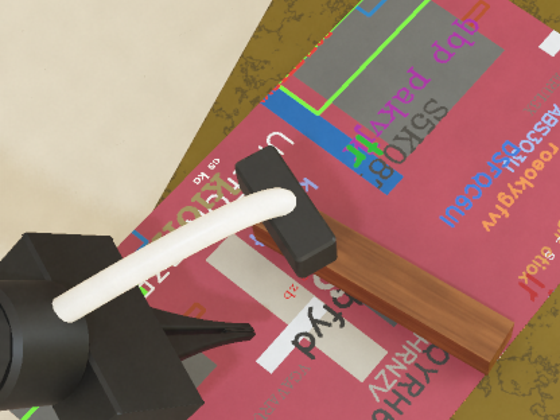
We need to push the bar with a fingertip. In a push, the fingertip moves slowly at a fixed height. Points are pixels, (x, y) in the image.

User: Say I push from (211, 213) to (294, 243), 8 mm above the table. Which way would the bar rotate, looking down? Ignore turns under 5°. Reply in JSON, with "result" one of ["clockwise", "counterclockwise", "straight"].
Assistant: {"result": "straight"}
